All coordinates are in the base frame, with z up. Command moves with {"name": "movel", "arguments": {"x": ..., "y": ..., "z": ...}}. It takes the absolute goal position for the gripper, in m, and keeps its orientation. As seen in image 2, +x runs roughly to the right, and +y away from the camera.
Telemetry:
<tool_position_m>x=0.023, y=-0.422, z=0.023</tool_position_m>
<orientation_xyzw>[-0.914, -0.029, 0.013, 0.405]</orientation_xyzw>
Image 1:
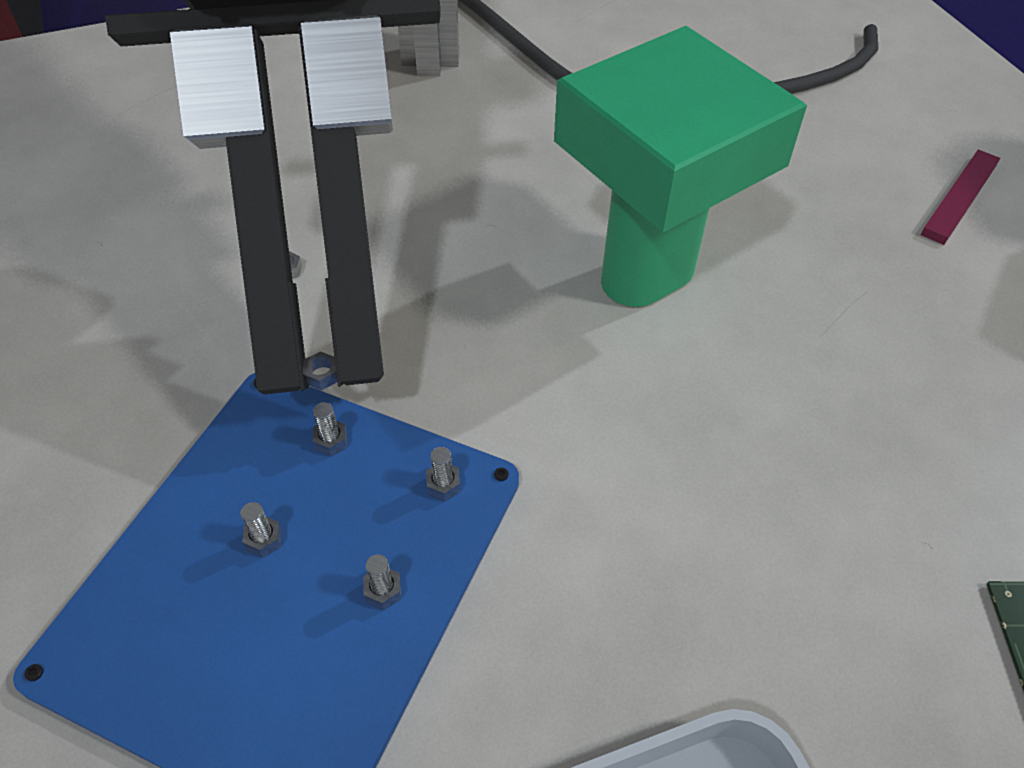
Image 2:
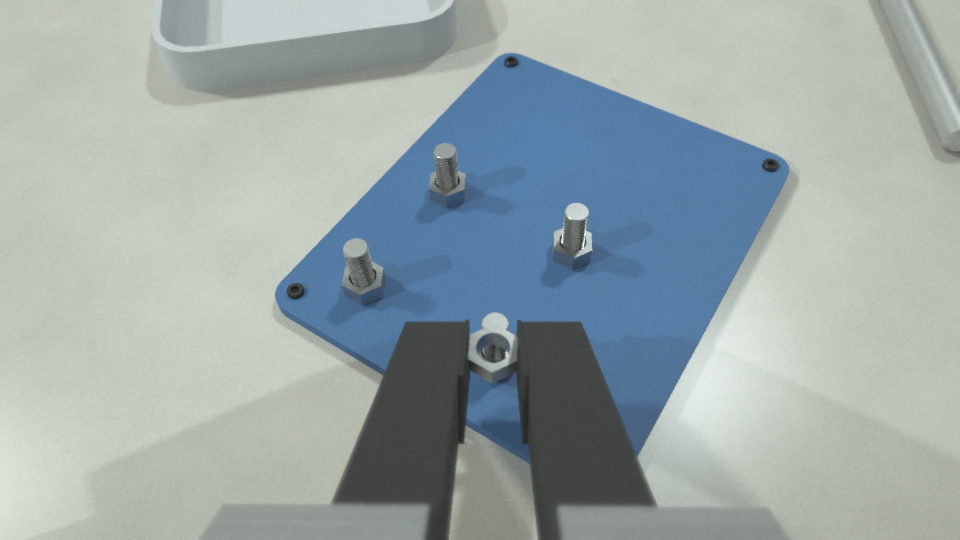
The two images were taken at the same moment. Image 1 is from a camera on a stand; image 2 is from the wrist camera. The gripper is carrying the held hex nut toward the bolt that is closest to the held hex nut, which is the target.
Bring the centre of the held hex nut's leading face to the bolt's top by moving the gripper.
{"name": "movel", "arguments": {"x": 0.023, "y": -0.412, "z": 0.020}}
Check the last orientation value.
[-0.914, -0.029, 0.013, 0.405]
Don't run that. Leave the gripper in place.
{"name": "movel", "arguments": {"x": 0.023, "y": -0.422, "z": 0.023}}
